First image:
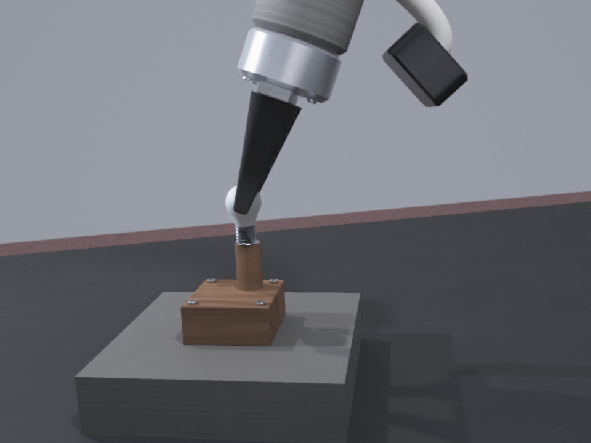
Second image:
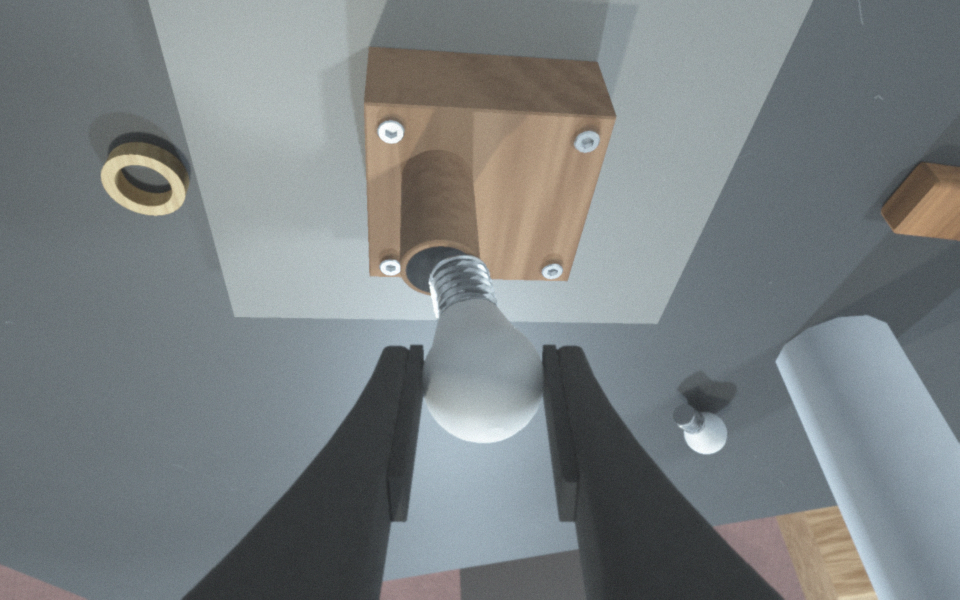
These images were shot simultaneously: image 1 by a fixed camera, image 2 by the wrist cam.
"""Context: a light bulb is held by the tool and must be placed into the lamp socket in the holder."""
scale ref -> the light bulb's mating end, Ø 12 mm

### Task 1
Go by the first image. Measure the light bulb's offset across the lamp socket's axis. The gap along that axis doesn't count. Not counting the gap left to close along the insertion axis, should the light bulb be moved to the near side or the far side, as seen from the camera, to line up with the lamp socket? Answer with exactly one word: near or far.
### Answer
far

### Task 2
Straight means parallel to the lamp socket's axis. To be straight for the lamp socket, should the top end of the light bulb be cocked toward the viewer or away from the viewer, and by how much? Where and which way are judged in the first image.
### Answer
Away from the viewer, 7°

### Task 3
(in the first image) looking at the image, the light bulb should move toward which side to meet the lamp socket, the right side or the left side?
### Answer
the right side
